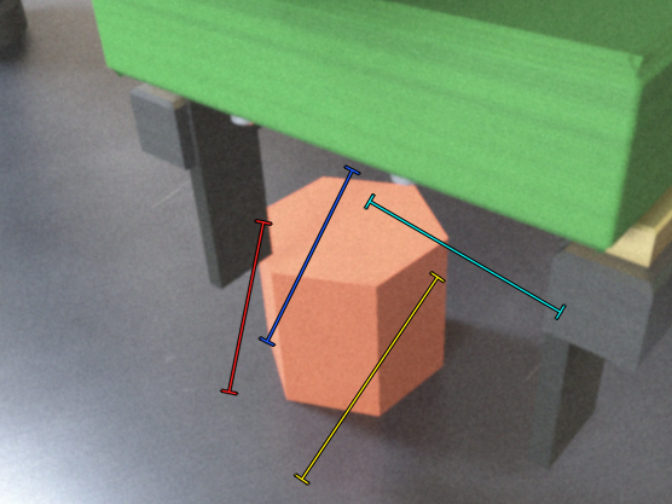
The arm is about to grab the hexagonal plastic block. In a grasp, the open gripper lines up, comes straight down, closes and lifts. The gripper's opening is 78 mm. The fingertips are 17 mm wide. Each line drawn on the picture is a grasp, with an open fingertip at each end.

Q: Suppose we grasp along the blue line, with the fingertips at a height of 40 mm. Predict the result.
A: It's held firmly, and lifts cleanly.
